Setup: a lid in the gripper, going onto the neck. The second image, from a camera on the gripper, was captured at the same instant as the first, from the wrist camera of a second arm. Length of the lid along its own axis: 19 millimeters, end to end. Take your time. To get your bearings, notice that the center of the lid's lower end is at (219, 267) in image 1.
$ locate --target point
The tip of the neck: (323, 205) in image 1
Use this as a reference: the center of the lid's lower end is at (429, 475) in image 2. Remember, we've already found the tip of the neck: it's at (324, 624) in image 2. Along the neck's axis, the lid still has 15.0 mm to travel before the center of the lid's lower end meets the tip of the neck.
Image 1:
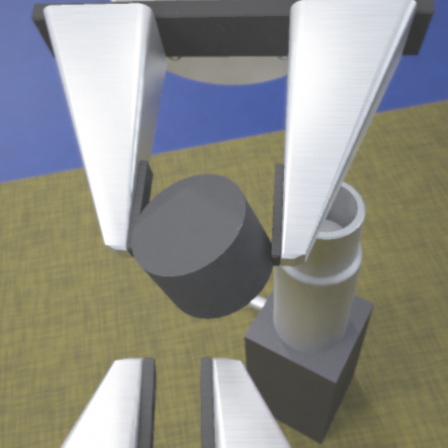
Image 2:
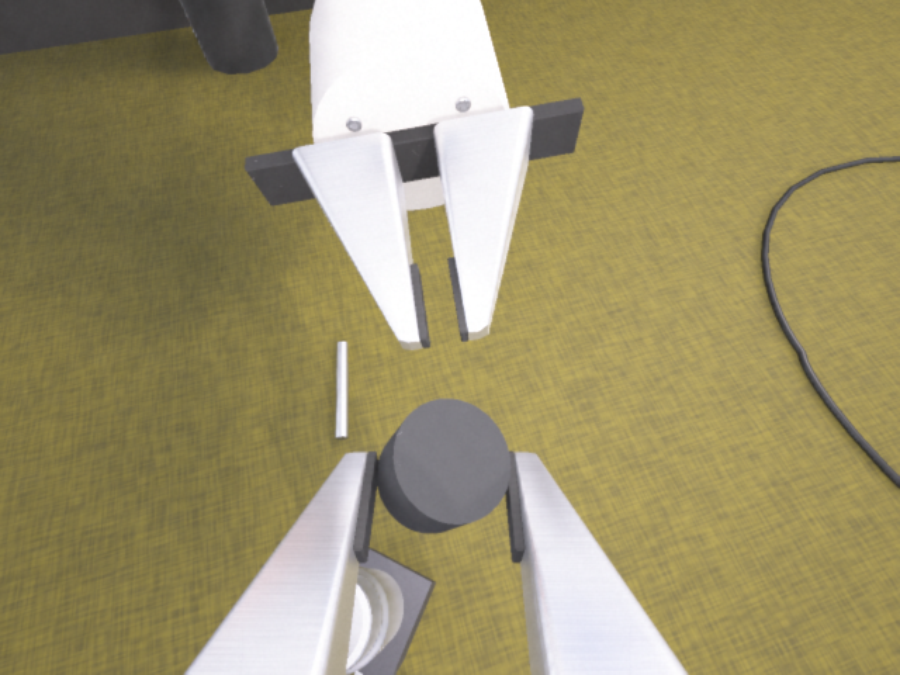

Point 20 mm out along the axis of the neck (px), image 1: (329, 158)
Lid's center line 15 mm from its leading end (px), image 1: (194, 233)
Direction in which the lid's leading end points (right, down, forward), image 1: [0.43, 0.60, 0.68]
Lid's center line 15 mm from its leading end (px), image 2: (448, 461)
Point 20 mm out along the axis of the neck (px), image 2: (301, 631)
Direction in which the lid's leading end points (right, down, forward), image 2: [-0.33, 0.47, 0.82]
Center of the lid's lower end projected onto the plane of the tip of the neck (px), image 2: (431, 486)
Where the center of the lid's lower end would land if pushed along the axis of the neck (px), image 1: (223, 298)
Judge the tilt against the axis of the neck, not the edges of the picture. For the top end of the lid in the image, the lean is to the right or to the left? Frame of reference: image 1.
left
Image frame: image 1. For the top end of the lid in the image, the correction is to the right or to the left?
right
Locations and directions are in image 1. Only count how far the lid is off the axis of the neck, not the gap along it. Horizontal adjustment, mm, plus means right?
27.8 mm
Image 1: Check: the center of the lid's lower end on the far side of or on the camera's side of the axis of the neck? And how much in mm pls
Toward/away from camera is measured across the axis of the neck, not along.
Camera's side, 34.0 mm
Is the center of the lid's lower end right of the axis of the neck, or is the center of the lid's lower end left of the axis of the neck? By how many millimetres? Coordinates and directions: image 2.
Right, 27.2 mm
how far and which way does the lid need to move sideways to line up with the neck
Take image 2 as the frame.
27.2 mm left
